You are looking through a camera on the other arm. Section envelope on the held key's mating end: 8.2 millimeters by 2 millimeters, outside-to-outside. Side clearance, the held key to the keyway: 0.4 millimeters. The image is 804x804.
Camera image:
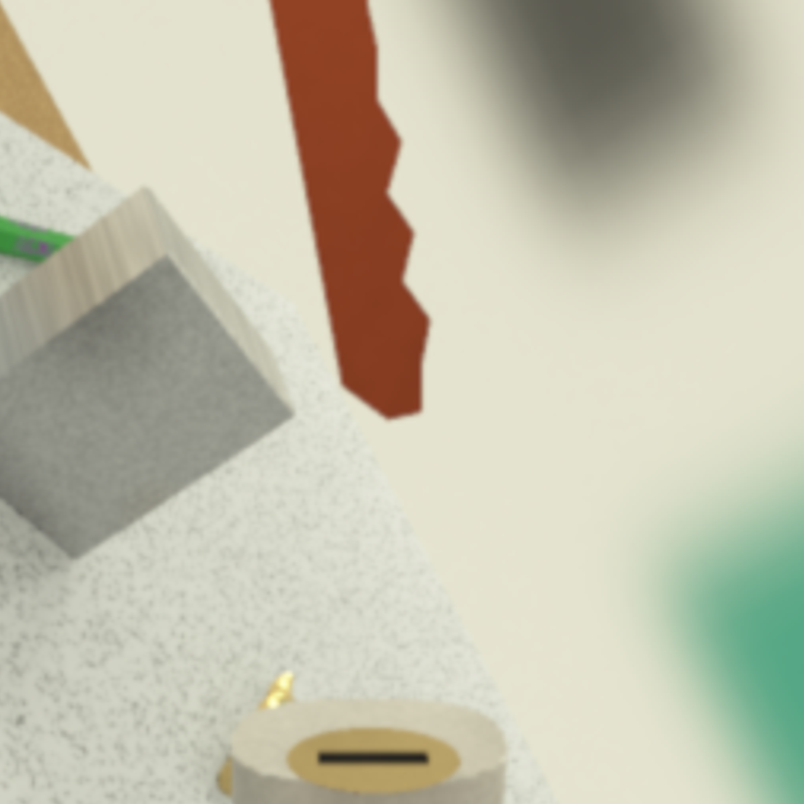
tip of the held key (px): (404, 416)
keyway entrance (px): (373, 758)
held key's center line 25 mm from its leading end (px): (336, 24)
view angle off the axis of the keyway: 68°
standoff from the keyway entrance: 26.1 mm
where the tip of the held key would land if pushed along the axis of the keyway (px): (395, 752)

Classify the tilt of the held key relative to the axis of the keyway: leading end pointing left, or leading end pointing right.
right

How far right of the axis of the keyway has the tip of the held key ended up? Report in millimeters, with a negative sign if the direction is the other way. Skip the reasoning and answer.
1.8

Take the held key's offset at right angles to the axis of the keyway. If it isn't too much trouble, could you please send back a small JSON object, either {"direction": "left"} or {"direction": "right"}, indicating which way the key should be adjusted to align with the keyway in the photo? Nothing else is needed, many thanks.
{"direction": "left"}

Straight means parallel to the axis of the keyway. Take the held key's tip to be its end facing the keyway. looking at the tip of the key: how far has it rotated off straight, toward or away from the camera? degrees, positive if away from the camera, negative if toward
-11°

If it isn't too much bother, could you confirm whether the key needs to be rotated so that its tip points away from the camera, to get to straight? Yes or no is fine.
Yes
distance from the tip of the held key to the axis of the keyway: 2.3 mm
